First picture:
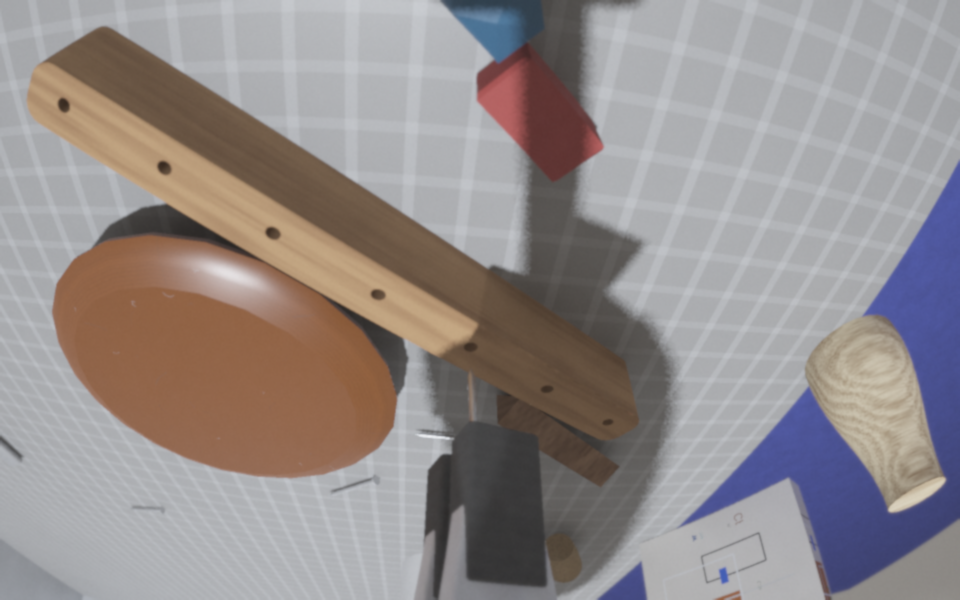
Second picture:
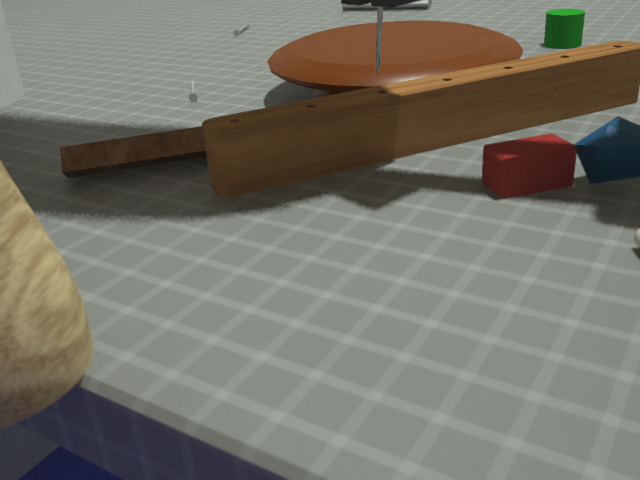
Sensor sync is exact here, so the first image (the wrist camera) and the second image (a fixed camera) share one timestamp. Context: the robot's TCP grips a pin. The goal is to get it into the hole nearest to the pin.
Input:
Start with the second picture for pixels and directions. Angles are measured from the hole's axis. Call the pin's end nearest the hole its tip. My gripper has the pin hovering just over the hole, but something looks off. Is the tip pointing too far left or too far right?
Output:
Too far left.
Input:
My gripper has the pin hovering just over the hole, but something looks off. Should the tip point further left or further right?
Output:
Further right.
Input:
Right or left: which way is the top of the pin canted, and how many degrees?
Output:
Right, 4 degrees
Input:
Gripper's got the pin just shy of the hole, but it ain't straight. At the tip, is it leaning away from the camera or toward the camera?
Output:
Away
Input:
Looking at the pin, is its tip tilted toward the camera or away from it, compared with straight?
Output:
away
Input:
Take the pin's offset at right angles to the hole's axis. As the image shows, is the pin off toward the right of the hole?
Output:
No
